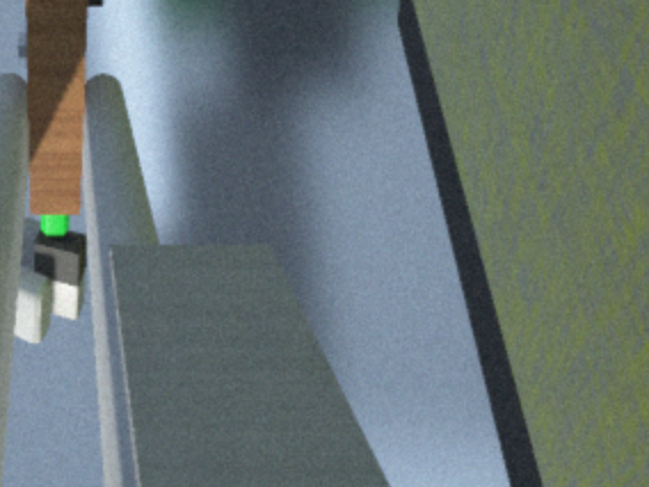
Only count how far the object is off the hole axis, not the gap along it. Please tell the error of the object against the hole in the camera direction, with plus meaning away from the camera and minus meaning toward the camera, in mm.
-4.0 mm
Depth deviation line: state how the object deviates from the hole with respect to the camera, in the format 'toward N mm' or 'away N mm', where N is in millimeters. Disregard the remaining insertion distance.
toward 4.0 mm
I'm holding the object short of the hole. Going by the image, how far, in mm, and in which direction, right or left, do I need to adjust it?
1.3 mm, right
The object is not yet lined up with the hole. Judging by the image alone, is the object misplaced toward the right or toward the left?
Toward the left
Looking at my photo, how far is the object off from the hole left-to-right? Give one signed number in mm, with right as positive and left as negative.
-1.3 mm
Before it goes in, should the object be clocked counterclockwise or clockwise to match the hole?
clockwise
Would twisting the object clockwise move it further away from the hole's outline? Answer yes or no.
No
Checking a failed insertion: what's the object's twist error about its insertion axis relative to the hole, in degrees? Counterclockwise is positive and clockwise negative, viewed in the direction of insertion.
19°
